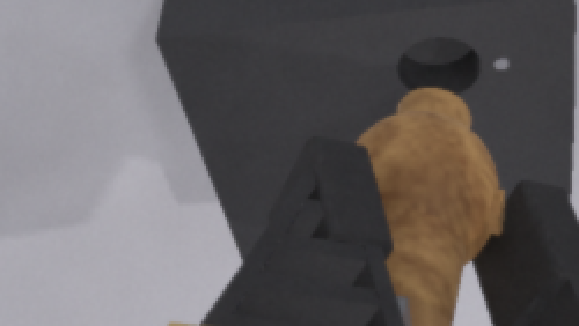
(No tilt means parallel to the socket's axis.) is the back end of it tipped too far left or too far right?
left
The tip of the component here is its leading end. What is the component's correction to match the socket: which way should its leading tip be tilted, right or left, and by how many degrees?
Left, 11 degrees
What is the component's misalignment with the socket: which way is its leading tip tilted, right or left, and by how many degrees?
Right, 11 degrees
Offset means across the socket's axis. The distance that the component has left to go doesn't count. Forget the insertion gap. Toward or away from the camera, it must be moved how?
Toward the camera
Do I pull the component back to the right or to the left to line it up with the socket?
right
